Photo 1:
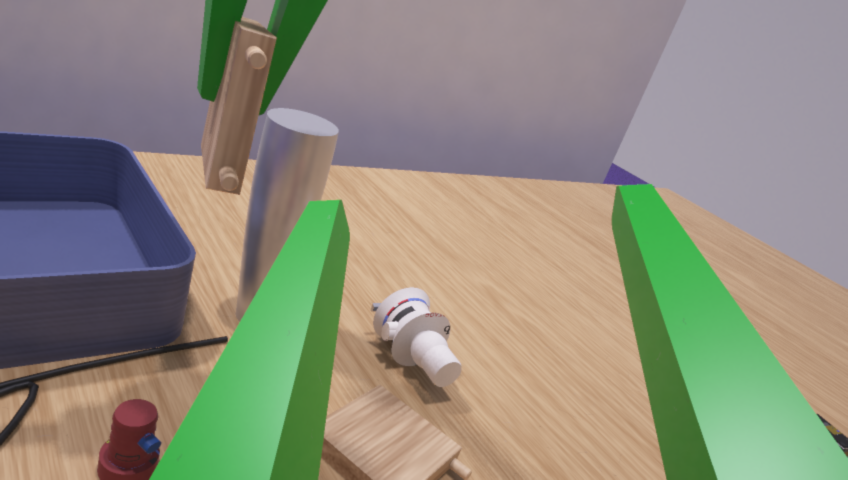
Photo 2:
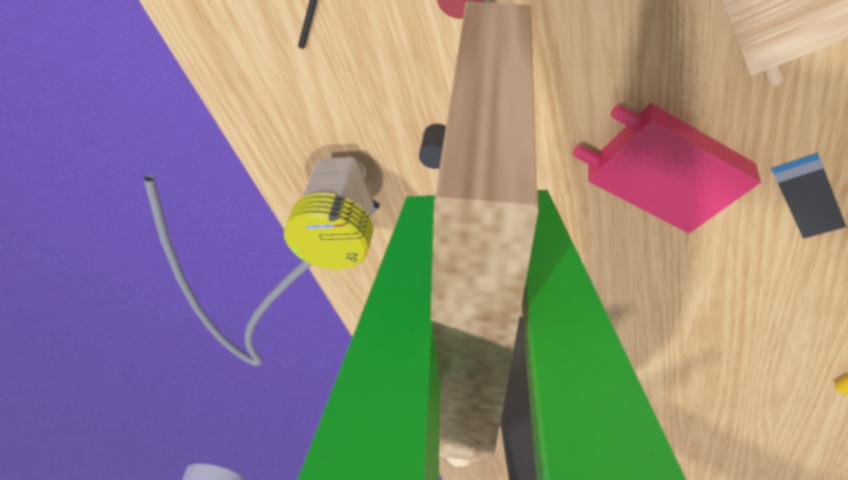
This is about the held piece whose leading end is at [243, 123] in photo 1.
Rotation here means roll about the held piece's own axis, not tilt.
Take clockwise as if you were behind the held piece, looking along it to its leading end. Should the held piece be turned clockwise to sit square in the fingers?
No
